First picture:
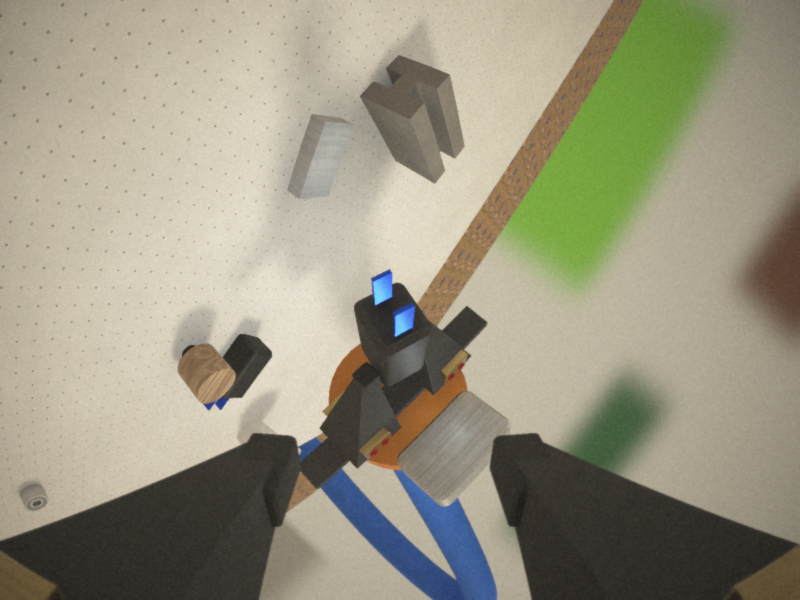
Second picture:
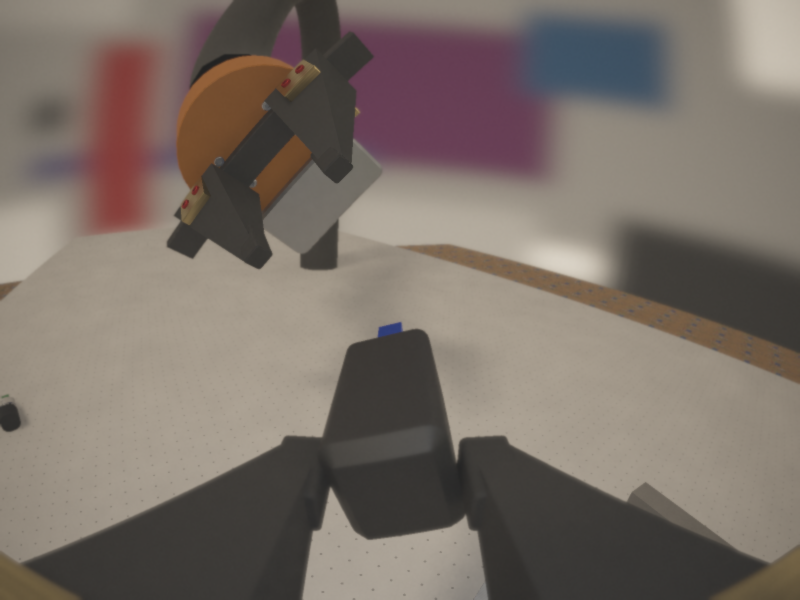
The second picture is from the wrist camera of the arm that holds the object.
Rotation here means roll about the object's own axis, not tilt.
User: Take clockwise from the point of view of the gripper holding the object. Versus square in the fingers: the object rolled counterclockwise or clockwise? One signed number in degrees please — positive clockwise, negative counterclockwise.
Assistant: -14
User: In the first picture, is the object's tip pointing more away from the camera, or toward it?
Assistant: Toward
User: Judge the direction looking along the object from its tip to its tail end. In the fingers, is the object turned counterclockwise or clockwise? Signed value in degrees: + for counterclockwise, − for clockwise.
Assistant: -14
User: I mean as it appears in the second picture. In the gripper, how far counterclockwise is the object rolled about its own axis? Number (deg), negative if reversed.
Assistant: +14
